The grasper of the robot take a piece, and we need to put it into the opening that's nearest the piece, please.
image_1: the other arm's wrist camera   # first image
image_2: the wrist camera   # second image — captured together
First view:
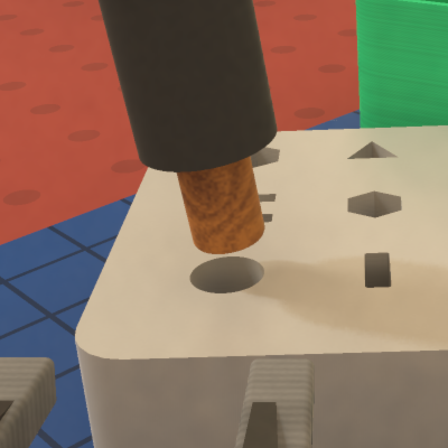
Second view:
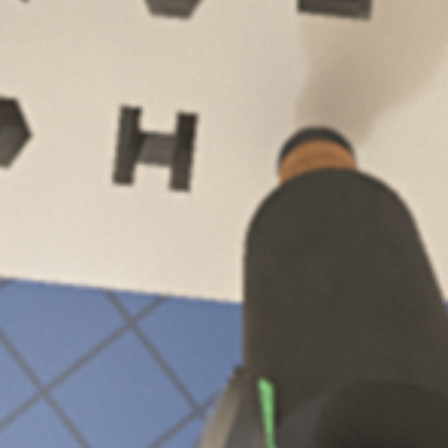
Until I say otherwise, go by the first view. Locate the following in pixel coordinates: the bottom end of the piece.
(229, 236)
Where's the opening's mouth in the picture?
(227, 274)
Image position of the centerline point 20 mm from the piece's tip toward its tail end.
(210, 150)
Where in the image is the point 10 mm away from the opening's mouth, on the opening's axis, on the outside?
(222, 232)
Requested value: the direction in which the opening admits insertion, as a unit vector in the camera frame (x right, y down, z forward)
[0.04, 0.91, 0.42]
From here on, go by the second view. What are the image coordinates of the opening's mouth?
(316, 166)
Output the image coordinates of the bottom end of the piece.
(318, 178)
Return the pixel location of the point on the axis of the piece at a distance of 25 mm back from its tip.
(334, 264)
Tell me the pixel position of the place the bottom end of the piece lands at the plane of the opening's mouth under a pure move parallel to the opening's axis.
(315, 159)
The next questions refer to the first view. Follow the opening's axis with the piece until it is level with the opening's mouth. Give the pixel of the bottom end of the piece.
(233, 273)
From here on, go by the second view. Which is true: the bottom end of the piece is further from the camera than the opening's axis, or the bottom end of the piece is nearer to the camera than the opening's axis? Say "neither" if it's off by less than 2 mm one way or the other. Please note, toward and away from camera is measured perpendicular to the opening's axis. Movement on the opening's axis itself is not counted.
neither
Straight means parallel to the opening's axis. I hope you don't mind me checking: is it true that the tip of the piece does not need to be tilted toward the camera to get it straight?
Yes
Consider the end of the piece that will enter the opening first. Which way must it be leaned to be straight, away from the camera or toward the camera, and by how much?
Away from the camera, 6°
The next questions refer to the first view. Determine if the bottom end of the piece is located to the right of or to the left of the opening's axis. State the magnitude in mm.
1.3 mm right
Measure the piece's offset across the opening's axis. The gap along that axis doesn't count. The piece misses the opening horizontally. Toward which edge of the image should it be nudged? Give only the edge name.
left
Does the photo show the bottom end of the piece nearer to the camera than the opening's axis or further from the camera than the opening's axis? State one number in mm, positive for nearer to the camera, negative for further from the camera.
-0.2
